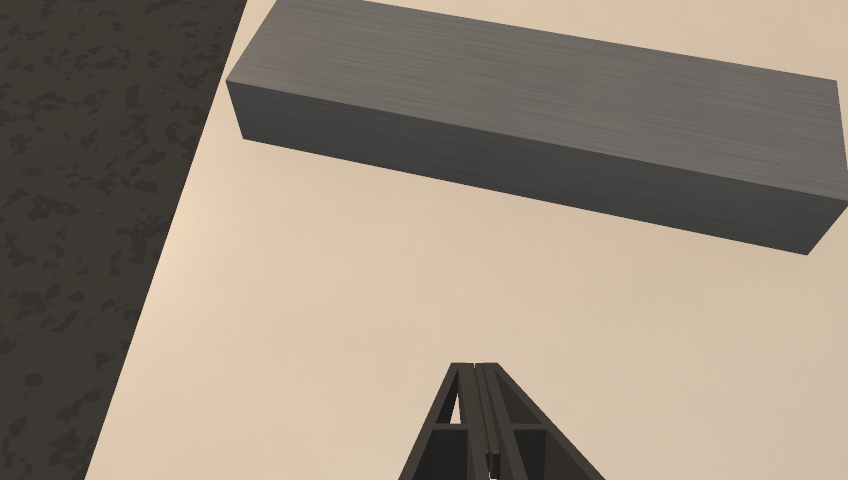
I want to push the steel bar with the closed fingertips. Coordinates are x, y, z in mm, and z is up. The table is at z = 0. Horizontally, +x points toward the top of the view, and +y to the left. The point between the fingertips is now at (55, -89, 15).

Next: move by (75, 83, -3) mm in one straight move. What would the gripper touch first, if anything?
Nothing
